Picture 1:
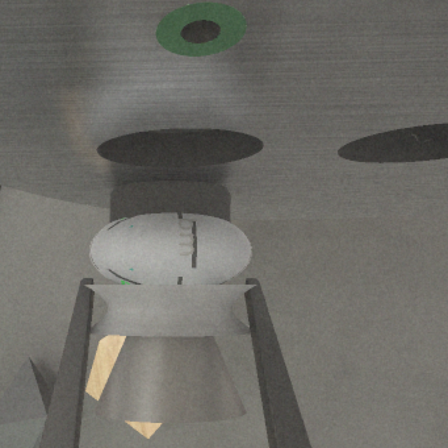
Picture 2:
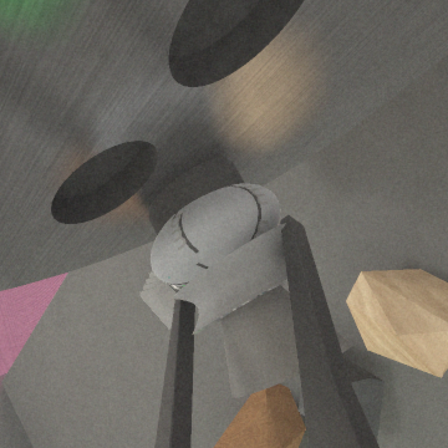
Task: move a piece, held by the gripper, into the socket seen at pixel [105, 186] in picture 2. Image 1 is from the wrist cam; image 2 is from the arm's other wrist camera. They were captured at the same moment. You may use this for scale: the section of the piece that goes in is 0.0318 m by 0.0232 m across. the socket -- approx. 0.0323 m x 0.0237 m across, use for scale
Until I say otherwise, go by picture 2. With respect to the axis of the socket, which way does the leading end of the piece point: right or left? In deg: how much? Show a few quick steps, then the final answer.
Leading end at x=188, y=189
50 mm back along its center line: x=272, y=345
If it were straight, that would be at x=274, y=344
The difference has a component of 2.0 px left
At about 3.72 px/mm, that's 2.0 / 3.72 = 0.5 mm
Its back end leans asin(0.5 / 50) = 1° that way, so its leading end points right
So: 1° right

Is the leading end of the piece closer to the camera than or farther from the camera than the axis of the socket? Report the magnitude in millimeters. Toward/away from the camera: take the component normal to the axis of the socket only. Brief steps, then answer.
Picture 2: leading end at x=188, y=189, socket at x=105, y=186
Picture 1: leading end at x=170, y=190, socket at x=179, y=150
Let g be the gap along the axis, d the offset away from picture 2's camera, and s the offset to the right in picture 2
s ≈ 18.5 mm
In picture 2 it looks 10.4 mm out along the axis: 0.89 g + 0.45 d - 0.05 s = 10.4
In picture 1 it looks -2.7 mm across the axis (right is positive): -0.7 d + 0.72 s = -2.7
Solving: g = 1.2 mm, d = 22.9 mm
So: 22.9 mm farther

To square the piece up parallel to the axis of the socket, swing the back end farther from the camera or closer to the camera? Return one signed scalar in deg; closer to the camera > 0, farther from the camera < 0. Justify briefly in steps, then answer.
If it were straight, the piece would be seen about 69° from end-on
It's seen about 70° from end-on
Its back end leans 70 - 69 = 1° farther from the camera, so its leading end points closer to the camera
So: 1
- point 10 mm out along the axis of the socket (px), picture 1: x=180, y=201
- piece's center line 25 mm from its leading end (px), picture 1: x=169, y=285
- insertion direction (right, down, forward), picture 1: [-0.02, -1.00, 0.00]
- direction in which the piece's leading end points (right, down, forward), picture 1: [0.00, -1.00, 0.00]
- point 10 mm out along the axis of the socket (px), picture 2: x=123, y=222
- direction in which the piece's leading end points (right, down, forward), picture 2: [-0.47, -0.87, 0.17]
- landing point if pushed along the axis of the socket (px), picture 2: x=186, y=186
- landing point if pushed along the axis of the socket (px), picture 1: x=169, y=186

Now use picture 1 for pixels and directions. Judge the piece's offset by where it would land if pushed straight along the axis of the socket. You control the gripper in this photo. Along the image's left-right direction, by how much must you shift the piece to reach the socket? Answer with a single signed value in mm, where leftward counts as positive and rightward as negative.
-2.3 mm

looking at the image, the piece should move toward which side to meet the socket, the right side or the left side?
the right side
